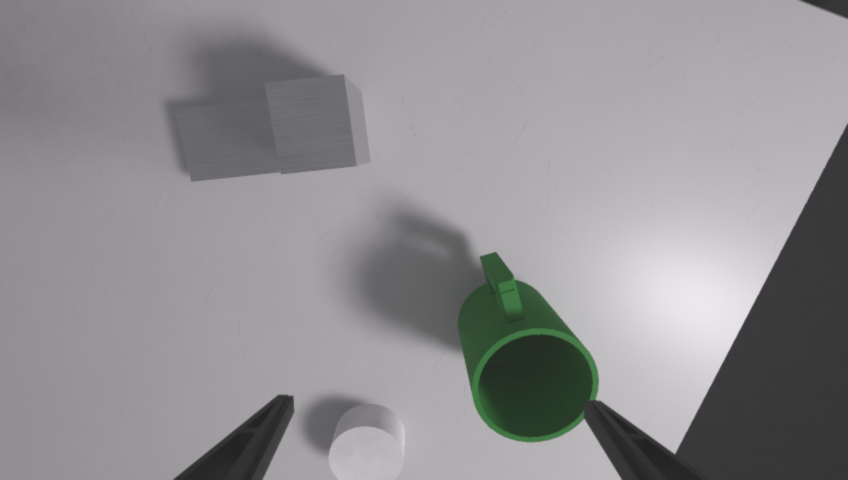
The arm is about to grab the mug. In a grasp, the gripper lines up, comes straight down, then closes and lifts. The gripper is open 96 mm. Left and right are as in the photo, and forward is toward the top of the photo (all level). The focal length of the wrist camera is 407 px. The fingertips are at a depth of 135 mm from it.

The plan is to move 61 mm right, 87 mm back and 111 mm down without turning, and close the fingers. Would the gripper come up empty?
Yes

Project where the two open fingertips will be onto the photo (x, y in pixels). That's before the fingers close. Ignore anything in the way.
[450, 417] and [598, 420]

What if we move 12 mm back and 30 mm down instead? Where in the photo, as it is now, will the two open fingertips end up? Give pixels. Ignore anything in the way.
[318, 385] and [552, 389]

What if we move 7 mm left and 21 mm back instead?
[277, 458] and [557, 462]

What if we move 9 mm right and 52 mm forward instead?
[313, 249] and [628, 257]
